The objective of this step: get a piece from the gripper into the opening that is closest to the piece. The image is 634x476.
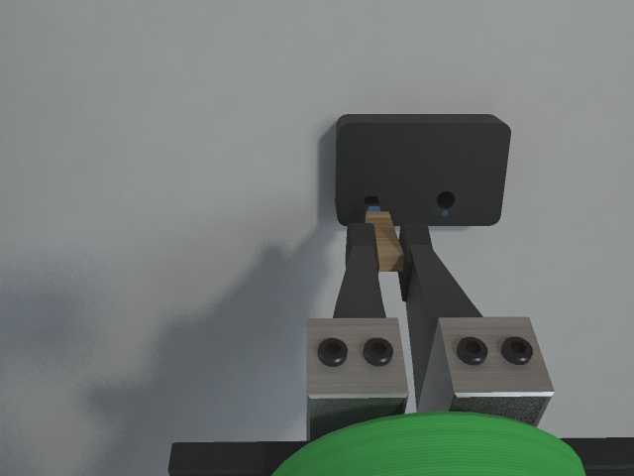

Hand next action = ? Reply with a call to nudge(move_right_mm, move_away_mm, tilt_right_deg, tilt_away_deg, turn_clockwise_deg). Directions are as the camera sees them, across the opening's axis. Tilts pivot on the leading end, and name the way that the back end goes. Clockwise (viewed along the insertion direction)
nudge(0.1, -0.2, 0, 0, 0)
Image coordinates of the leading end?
(373, 208)
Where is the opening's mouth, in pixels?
(371, 200)
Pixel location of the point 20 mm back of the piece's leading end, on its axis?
(381, 233)
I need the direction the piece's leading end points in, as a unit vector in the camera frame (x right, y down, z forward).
[-0.02, -0.38, 0.93]
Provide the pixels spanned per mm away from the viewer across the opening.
3.0
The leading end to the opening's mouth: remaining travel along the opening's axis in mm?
6.7 mm
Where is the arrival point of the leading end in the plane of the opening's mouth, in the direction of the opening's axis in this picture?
(371, 200)
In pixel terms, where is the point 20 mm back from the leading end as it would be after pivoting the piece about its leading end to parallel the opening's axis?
(381, 233)
